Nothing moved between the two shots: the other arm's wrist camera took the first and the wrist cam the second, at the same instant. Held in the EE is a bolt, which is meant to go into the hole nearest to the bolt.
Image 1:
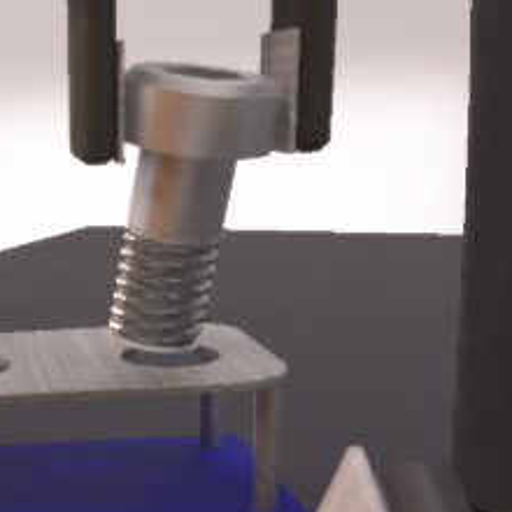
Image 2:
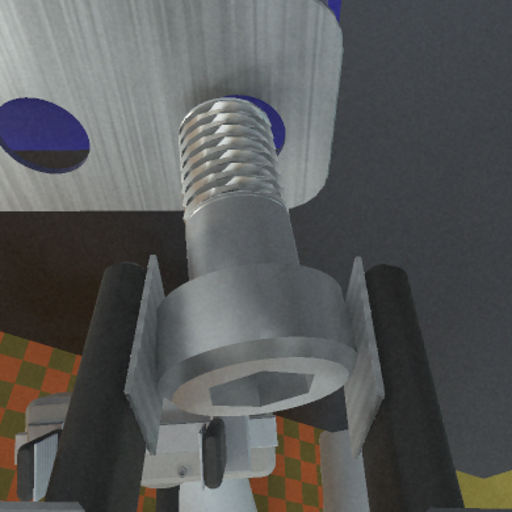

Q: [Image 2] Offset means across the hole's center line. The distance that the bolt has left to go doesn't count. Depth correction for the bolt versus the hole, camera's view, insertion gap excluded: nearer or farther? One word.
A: farther
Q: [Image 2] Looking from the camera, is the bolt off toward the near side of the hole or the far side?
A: Near side
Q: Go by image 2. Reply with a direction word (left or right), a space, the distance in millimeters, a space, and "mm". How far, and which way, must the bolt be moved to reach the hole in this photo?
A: right 3.2 mm
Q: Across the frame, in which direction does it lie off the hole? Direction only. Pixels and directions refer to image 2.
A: left
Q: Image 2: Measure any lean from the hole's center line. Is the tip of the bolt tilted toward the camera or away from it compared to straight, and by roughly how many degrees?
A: Toward the camera, 8°
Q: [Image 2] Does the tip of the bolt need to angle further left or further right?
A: Further right
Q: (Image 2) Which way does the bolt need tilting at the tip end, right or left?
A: Right
